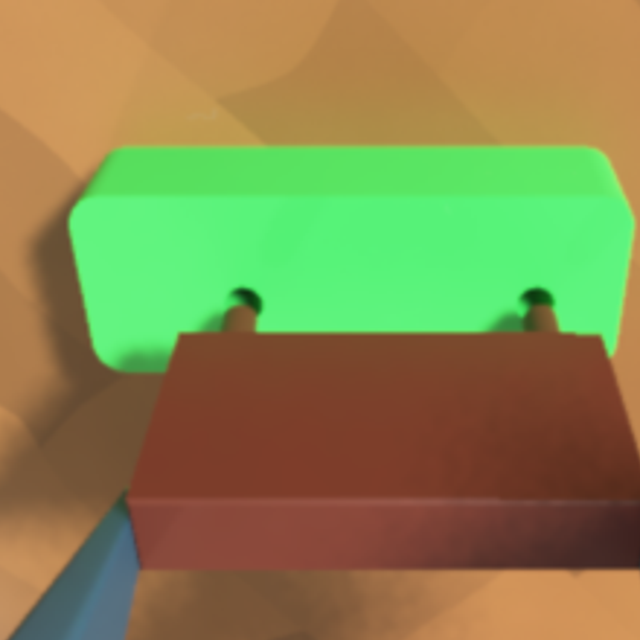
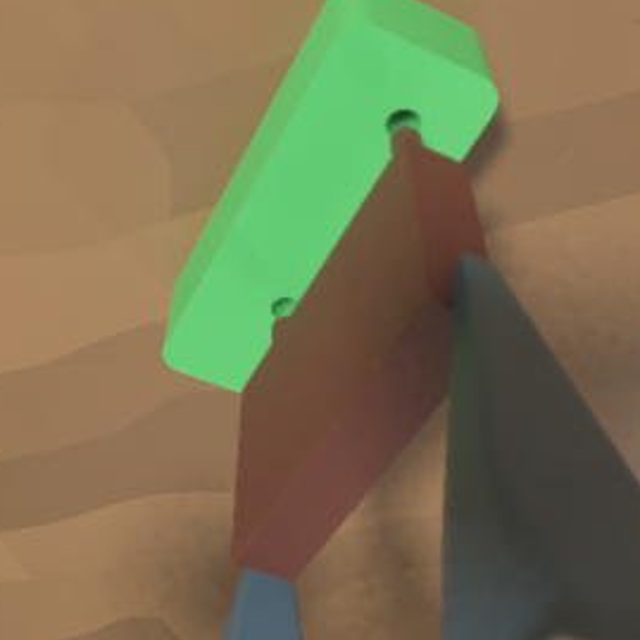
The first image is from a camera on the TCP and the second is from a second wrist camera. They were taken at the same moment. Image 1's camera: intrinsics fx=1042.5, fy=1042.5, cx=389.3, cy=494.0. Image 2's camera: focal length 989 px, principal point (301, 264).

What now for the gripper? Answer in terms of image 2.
It's lined up and straight, so push it straight in.

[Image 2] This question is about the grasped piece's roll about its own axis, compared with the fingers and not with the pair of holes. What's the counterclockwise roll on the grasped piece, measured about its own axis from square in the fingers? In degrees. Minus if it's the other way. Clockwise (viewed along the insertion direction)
0
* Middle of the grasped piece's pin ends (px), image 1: (390, 318)
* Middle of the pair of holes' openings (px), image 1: (389, 304)
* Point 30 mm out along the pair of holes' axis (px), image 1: (389, 408)
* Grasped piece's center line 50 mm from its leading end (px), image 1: (389, 525)
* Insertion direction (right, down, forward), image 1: [0.00, -0.62, 0.78]
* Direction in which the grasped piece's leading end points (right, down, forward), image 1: [0.00, -0.63, 0.78]
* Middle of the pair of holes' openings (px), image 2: (340, 223)
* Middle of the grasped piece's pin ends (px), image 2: (341, 238)
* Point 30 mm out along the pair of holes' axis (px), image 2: (345, 331)
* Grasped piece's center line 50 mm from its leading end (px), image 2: (352, 447)
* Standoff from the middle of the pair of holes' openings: 5 mm
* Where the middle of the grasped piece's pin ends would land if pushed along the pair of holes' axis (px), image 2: (340, 223)
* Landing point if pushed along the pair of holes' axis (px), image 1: (390, 304)
